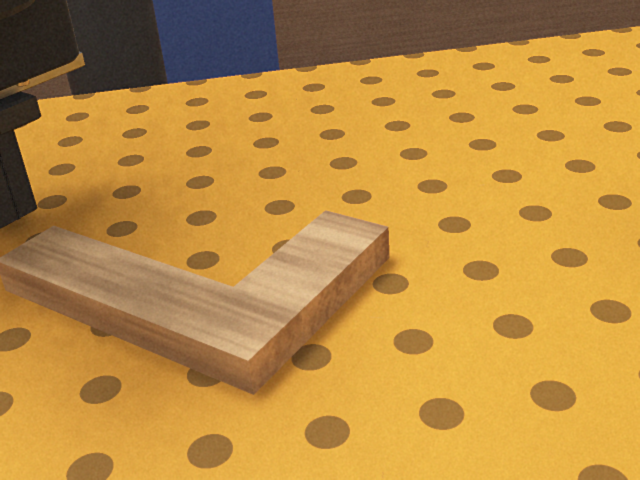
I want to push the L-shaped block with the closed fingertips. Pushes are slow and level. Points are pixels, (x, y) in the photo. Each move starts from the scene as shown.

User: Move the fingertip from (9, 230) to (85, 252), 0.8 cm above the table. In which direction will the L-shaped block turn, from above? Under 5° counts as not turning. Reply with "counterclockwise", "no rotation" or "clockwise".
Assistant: no rotation

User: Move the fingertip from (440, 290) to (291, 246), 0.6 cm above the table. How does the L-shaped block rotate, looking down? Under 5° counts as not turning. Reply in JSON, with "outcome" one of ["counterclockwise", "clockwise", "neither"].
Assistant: {"outcome": "counterclockwise"}

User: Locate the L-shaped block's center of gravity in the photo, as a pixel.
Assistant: (198, 290)

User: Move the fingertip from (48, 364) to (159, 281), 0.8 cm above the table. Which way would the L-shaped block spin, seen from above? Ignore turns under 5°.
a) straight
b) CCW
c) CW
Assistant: c

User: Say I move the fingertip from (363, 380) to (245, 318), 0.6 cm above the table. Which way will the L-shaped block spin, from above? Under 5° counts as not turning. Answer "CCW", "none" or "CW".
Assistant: none

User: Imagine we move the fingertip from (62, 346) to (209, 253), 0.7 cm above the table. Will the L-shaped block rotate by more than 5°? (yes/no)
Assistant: yes

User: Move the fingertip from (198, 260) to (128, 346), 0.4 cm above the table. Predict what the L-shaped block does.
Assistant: It slides, and turns counterclockwise by about 15° (seen from above).

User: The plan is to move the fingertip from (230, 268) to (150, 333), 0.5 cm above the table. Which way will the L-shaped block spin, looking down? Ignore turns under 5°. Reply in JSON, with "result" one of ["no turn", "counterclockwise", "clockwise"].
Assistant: {"result": "no turn"}

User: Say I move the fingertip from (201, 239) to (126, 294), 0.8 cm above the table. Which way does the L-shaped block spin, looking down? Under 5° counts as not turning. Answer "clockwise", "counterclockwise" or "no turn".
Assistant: counterclockwise

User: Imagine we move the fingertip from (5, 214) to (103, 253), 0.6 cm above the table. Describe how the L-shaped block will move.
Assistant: It slides along with almost no turn.

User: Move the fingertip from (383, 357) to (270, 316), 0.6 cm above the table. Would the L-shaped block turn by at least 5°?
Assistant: No

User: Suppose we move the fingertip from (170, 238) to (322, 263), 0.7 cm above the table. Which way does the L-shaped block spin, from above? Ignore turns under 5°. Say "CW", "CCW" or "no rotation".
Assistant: CW

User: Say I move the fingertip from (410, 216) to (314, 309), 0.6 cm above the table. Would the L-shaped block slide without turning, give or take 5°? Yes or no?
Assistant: No

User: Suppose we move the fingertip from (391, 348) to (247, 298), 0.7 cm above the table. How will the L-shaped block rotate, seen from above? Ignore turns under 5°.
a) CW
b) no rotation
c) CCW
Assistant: b

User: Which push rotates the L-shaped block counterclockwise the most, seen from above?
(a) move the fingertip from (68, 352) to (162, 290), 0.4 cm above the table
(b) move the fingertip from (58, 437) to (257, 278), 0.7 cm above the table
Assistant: (b)
